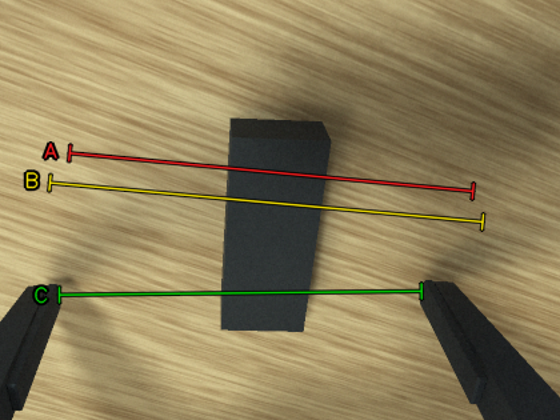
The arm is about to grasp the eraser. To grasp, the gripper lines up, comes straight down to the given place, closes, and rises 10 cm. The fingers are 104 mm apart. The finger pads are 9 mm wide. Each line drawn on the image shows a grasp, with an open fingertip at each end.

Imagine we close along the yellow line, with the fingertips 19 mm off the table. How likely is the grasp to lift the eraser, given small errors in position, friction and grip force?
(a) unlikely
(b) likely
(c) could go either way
a
